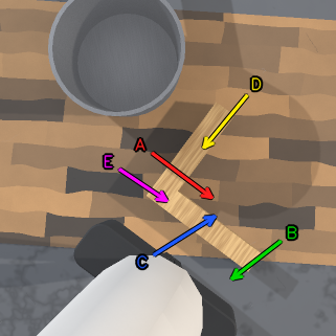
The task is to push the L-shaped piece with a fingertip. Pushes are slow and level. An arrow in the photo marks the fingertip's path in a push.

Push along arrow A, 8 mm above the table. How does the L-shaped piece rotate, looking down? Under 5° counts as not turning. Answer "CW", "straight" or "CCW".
straight

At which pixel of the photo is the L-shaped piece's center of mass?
[201, 190]

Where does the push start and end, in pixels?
From [152, 153] to [211, 197]
